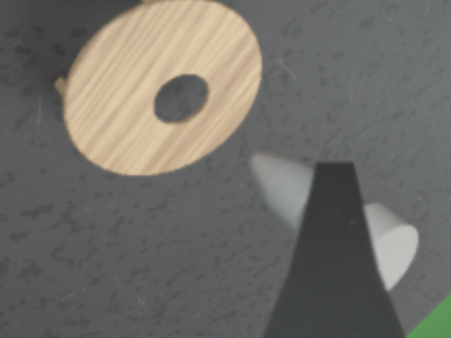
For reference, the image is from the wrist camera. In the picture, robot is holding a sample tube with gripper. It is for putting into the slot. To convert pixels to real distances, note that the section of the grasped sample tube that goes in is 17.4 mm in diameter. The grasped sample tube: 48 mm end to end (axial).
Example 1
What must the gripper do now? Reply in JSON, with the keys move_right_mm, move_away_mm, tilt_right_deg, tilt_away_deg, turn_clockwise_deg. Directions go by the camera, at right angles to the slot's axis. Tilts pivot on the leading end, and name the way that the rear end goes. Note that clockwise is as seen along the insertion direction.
{"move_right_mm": -4.9, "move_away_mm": 4.4, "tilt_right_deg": -7, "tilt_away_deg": 6, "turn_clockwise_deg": 0}
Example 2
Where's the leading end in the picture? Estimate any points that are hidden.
(255, 158)
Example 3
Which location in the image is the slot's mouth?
(182, 100)
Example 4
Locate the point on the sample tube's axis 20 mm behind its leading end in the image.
(302, 197)
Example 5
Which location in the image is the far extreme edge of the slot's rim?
(196, 116)
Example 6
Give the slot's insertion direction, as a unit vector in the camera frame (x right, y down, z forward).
[-0.61, -0.65, 0.46]
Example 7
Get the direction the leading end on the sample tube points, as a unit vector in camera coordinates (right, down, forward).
[-0.67, -0.52, 0.54]
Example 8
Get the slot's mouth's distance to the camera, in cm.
17.8 cm
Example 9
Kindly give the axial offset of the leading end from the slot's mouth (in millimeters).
36.7
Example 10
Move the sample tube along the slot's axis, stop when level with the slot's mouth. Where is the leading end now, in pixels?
(188, 80)
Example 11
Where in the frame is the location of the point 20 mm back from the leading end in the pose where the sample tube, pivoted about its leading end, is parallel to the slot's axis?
(298, 208)
